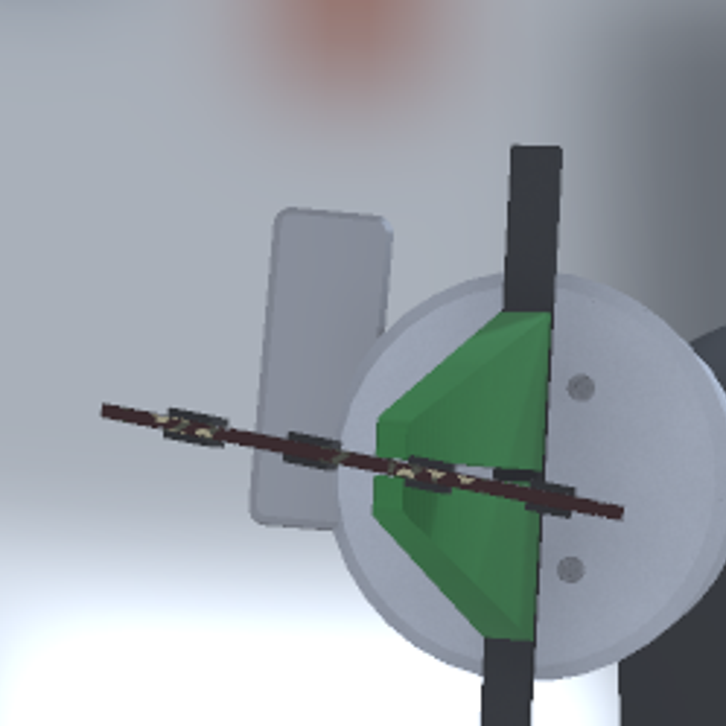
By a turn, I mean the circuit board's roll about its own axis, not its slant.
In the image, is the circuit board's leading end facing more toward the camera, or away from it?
toward
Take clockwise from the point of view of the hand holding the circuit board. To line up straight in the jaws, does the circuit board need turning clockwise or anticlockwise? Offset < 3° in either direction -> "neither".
clockwise
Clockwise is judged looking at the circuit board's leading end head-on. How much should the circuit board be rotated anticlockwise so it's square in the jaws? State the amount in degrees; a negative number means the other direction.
8
